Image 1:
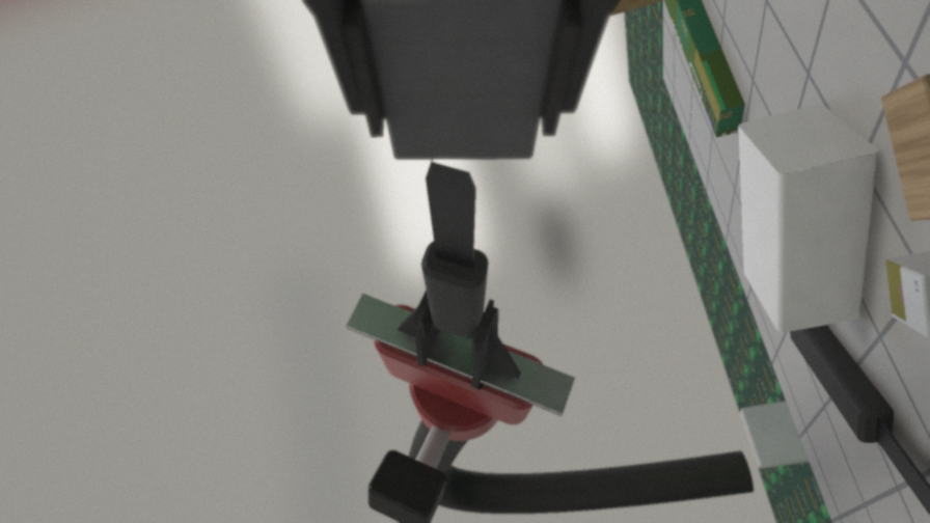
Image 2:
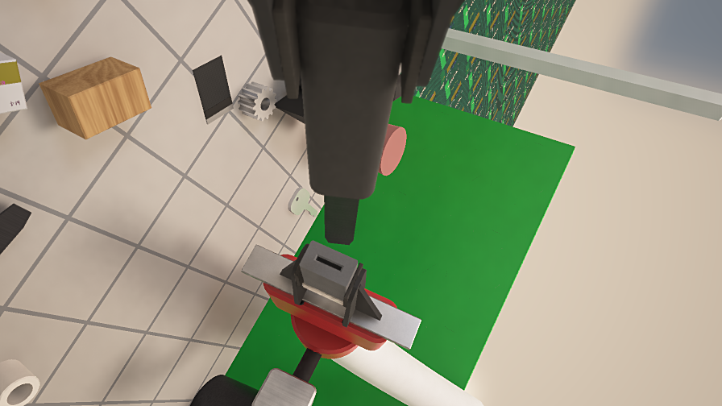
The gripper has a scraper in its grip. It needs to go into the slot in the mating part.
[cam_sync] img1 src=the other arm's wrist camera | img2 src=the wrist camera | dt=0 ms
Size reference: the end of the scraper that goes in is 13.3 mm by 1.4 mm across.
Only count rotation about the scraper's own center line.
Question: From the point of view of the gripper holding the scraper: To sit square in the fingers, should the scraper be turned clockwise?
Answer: no

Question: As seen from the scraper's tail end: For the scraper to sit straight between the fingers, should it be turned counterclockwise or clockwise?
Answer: counterclockwise

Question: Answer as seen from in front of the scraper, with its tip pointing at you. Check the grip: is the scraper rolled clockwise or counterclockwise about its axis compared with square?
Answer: counterclockwise

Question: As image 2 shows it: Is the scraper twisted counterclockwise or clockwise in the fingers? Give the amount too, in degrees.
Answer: 4 degrees clockwise
